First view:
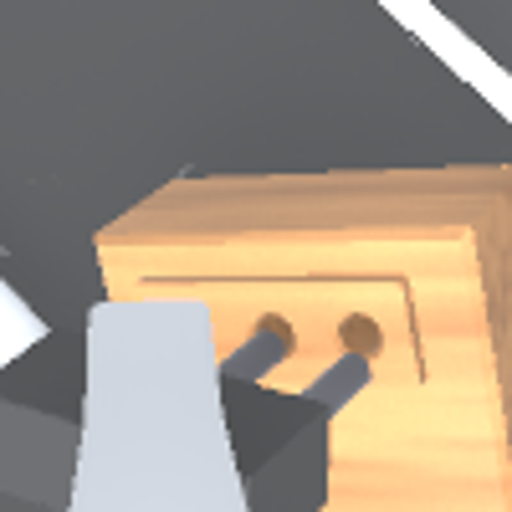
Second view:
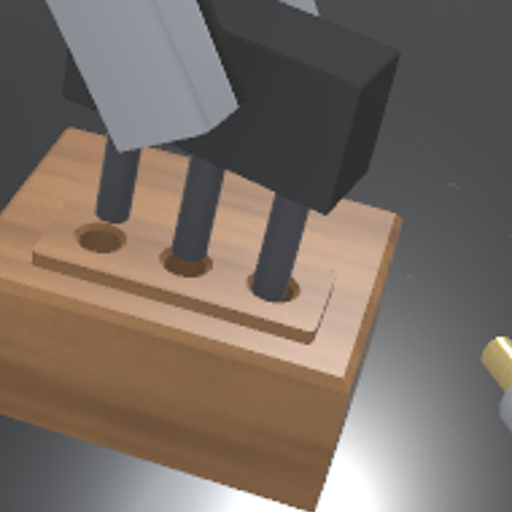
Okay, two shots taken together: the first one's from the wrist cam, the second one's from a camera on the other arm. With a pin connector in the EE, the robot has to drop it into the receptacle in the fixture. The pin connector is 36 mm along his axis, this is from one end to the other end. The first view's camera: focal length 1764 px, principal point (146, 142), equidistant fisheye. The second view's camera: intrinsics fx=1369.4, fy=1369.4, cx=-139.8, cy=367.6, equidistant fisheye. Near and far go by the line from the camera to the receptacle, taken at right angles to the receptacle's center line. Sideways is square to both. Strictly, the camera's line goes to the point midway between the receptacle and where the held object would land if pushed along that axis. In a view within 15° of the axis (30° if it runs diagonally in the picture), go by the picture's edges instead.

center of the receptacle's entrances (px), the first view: (271, 335)
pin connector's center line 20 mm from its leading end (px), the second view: (216, 121)
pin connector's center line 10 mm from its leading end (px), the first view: (227, 382)
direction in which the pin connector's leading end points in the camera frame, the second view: [-0.03, 0.74, 0.67]
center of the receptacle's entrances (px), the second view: (185, 261)
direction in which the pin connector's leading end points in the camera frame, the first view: [0.56, -0.33, 0.76]

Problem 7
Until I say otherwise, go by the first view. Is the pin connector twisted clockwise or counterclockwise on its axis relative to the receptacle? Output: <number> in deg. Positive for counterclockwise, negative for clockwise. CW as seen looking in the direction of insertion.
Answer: -12
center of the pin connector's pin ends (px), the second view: (189, 250)

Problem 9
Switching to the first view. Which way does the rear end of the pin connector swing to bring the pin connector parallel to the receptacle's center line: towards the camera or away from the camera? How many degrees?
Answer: towards, 3°

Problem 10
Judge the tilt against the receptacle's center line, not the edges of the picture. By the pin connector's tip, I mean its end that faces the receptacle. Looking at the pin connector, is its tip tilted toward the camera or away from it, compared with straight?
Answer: toward
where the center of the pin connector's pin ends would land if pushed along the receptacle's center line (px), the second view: (188, 256)
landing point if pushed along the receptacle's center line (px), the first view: (272, 344)
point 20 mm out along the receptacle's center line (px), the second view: (204, 129)

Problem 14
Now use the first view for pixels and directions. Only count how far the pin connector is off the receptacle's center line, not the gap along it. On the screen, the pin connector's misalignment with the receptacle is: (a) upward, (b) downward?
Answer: (b) downward
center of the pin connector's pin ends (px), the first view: (269, 347)
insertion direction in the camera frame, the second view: [0.02, 0.76, 0.65]
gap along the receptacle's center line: 1 mm
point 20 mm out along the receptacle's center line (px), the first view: (192, 407)
